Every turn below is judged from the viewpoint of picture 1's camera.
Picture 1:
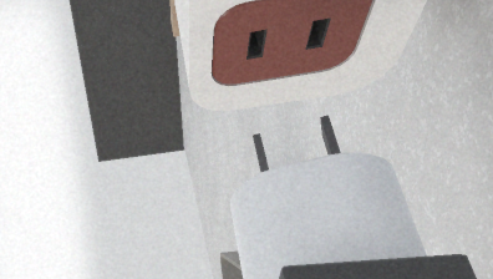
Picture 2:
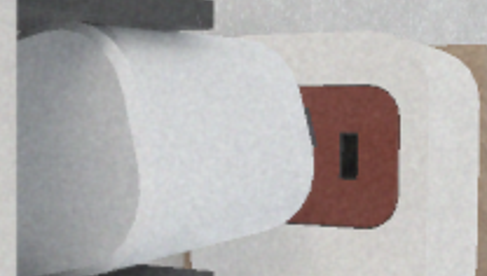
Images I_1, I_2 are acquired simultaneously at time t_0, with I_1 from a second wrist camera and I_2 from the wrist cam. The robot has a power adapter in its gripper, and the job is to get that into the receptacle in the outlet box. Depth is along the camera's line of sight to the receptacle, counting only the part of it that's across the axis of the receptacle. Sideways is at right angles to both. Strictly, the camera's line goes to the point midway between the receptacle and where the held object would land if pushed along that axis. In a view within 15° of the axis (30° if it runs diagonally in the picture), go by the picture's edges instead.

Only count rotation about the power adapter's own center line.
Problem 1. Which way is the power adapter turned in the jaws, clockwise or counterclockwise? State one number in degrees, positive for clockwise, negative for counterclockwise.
-14
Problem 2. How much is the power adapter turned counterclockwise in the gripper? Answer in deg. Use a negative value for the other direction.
14
